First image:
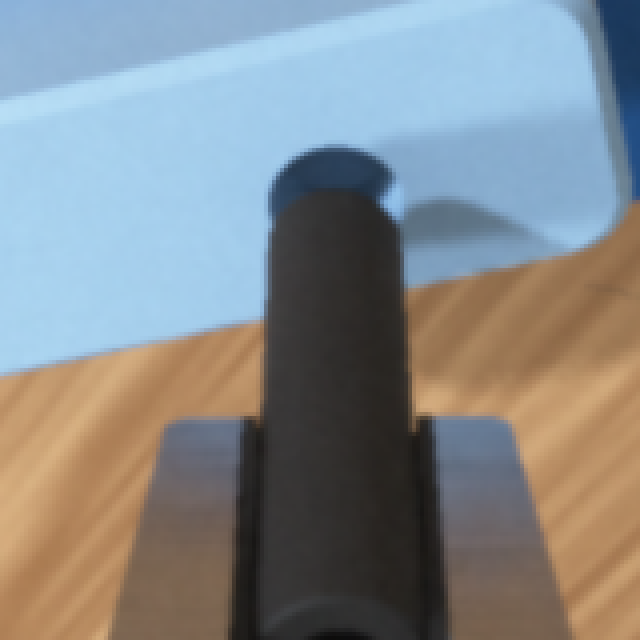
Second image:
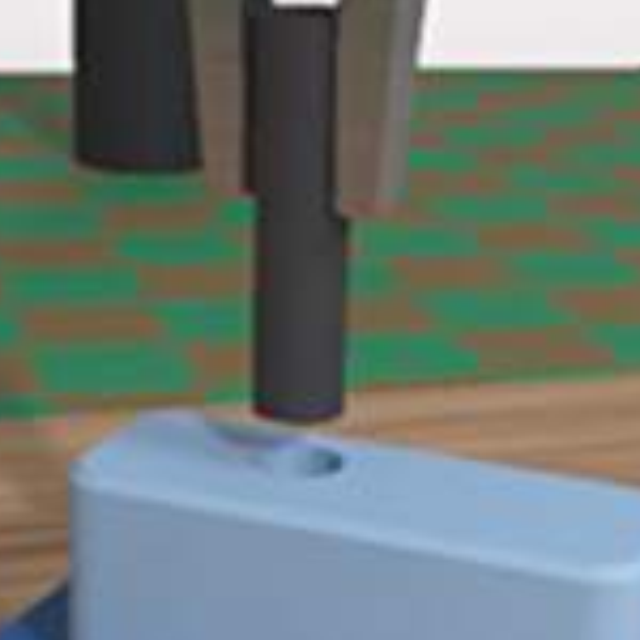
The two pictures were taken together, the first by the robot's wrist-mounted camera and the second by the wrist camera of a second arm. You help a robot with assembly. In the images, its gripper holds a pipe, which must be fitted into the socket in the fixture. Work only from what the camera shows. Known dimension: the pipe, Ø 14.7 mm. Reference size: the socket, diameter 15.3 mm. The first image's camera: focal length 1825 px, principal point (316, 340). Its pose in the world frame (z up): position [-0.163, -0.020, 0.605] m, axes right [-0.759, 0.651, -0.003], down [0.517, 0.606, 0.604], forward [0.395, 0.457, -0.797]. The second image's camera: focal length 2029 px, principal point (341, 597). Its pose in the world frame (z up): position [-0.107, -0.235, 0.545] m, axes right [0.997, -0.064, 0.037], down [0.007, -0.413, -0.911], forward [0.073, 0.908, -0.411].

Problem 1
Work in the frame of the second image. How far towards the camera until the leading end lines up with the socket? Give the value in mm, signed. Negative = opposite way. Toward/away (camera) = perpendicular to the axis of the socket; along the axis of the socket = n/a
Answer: 0
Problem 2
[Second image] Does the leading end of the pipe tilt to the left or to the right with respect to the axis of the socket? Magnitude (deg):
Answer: 0°
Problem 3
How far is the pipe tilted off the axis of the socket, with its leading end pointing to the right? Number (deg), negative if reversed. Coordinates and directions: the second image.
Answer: 0
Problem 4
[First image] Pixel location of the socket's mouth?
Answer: (335, 204)
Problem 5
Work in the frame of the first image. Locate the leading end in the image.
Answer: (334, 246)
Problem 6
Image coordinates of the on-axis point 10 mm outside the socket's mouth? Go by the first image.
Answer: (336, 255)
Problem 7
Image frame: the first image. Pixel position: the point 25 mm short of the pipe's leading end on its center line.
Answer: (336, 389)
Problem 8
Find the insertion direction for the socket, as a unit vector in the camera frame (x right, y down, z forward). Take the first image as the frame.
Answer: [0.00, -0.60, 0.80]
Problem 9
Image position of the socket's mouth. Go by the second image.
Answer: (296, 460)
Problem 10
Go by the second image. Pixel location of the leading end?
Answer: (297, 410)
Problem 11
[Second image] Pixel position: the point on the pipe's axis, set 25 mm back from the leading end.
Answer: (301, 253)
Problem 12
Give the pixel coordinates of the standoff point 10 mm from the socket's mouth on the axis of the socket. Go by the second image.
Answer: (298, 400)
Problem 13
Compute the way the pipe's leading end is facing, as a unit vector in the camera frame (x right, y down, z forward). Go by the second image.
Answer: [-0.03, 0.91, 0.41]
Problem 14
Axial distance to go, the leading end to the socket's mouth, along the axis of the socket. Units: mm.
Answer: 8 mm
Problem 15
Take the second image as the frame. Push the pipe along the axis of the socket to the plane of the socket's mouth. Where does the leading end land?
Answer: (296, 461)
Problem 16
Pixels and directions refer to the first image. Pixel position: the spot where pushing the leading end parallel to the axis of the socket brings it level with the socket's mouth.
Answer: (334, 203)
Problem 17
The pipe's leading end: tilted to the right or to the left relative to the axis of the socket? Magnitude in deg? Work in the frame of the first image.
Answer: 0°
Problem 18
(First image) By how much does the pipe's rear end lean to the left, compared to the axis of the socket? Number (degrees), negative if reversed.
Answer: 0
